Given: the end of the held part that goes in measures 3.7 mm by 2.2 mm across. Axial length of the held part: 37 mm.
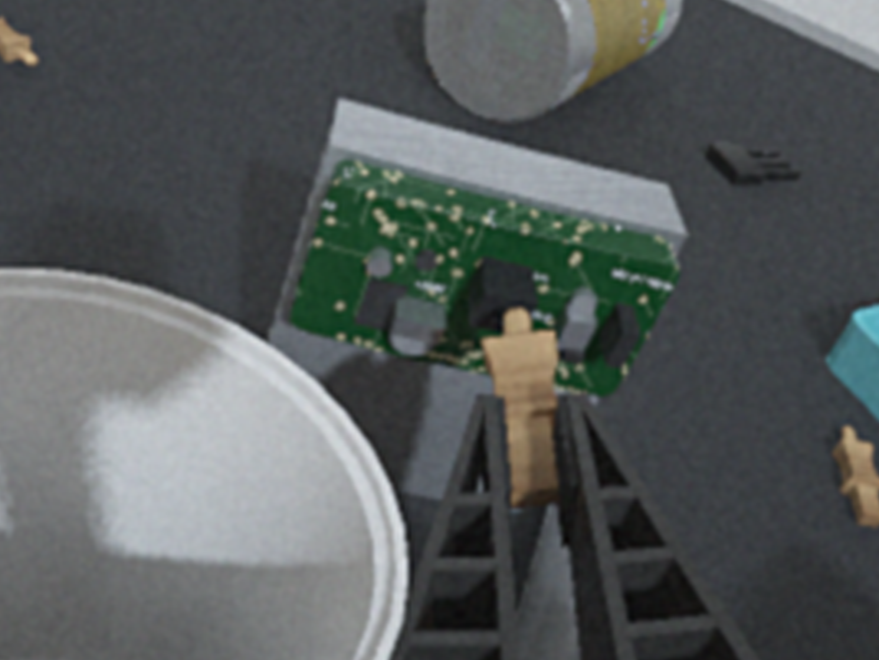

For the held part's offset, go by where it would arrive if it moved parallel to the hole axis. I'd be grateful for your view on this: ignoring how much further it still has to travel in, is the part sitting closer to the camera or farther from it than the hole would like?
closer
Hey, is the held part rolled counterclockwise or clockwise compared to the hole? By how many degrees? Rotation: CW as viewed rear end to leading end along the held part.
Can't tell exactly from this view: probably between 11° clockwise and 33° counterclockwise. I'd look again from closer, or from another side.
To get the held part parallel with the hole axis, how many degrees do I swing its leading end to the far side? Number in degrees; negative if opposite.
0
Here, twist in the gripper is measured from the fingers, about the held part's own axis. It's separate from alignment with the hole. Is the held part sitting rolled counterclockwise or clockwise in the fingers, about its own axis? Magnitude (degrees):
Hard to tell from this view: somewhere between 27° clockwise and 17° counterclockwise. I'd look again from closer, or from another side.
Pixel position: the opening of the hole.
(503, 315)
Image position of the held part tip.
(516, 313)
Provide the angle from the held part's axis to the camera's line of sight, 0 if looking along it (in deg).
40°
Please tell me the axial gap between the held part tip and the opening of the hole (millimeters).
6 mm
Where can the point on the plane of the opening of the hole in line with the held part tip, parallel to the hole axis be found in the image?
(513, 290)
